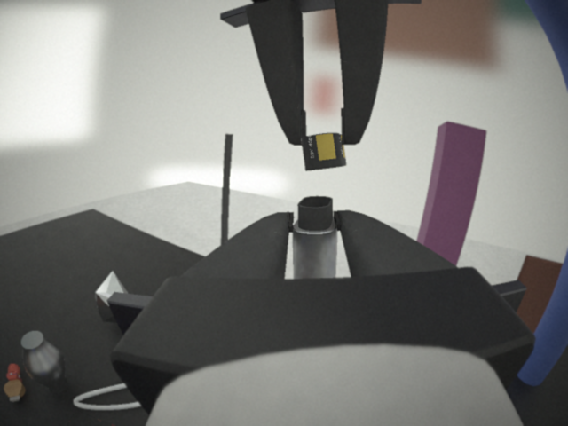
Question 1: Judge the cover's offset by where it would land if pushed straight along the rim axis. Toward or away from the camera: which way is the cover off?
Away from the camera

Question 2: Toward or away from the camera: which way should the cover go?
Toward the camera

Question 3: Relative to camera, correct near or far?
Near

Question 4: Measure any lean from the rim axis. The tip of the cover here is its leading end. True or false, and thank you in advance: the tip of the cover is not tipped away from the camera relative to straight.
True

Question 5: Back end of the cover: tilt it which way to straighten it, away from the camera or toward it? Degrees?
Toward the camera, 5°

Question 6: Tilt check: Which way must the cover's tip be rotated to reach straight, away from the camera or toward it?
The tip must be rotated 5° away from the camera.

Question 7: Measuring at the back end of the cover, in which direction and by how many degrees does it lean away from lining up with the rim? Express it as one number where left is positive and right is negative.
+7°

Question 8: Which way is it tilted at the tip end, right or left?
right

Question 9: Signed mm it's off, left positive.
-6.6 mm

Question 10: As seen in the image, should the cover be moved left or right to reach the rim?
Left

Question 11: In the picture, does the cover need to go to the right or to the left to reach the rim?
It needs to go to the left.
